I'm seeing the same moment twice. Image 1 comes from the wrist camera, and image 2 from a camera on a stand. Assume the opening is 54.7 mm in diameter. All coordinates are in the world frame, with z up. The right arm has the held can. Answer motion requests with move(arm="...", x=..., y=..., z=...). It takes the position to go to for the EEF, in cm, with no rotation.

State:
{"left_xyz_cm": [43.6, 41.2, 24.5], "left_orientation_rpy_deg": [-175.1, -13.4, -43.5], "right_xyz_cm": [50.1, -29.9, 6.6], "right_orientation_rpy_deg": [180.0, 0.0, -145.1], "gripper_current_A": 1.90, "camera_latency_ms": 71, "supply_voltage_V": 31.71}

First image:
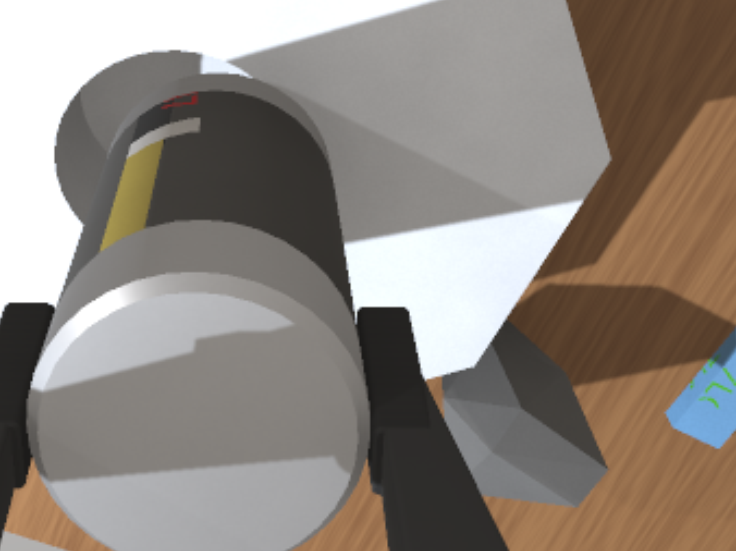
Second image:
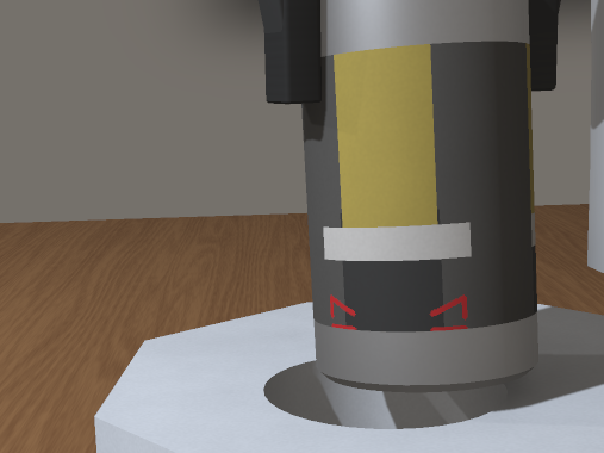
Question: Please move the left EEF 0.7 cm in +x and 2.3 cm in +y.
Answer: move(arm="left", x=44.3, y=43.5, z=24.5)
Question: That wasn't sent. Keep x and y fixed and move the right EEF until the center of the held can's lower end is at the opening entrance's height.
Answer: move(arm="right", x=50.1, y=-29.9, z=6.3)
